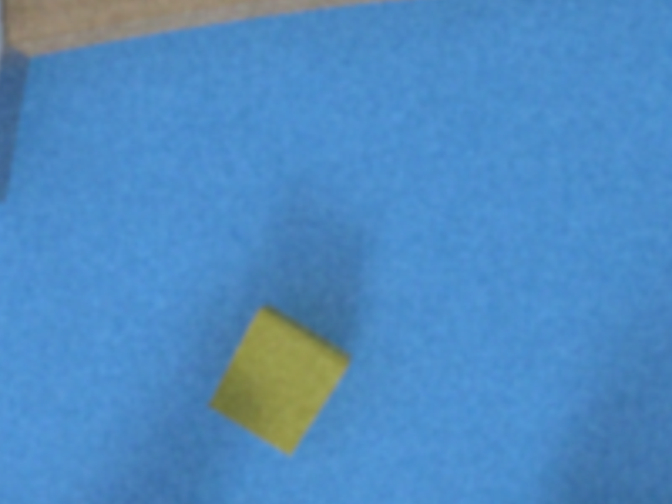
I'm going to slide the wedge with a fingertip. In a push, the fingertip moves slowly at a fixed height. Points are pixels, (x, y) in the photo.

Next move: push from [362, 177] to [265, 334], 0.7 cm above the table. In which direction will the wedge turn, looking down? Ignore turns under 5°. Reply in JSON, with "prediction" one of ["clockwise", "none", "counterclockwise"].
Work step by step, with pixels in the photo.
In the photo, it goes mostly down.
The center of mass is at [285, 369].
The push's line passes left of the center of mass.
Pushing down, left of the center of mass, turns it counterclockwise.
Answer: {"prediction": "counterclockwise"}
